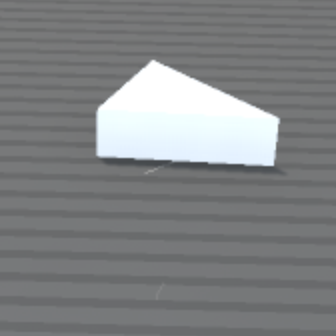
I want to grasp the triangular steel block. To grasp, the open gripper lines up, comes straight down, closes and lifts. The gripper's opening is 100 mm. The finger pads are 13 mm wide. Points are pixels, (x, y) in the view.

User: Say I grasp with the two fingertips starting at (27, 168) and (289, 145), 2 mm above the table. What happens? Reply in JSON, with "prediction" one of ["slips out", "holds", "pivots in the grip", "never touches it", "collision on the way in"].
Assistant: {"prediction": "holds"}
